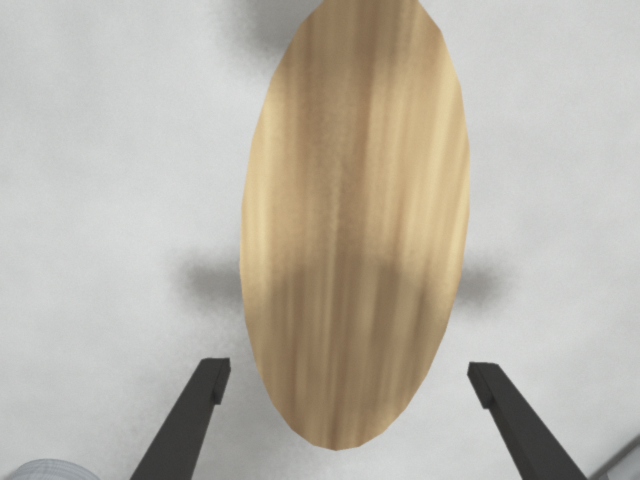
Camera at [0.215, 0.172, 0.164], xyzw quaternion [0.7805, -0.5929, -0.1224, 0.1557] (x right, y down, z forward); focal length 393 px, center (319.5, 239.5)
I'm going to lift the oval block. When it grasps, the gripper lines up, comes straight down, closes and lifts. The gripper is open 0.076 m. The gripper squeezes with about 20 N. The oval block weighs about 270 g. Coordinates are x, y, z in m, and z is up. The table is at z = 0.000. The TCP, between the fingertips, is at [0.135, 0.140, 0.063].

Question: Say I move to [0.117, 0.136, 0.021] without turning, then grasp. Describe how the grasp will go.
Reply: It's held firmly, and lifts cleanly.

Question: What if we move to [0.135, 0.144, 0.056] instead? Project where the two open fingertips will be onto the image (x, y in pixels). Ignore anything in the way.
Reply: [223, 347] and [450, 351]

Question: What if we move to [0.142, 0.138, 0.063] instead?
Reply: [242, 346] and [484, 350]

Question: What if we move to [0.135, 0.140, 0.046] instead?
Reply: [240, 331] and [451, 335]

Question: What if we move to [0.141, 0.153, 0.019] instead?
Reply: [225, 272] and [408, 275]
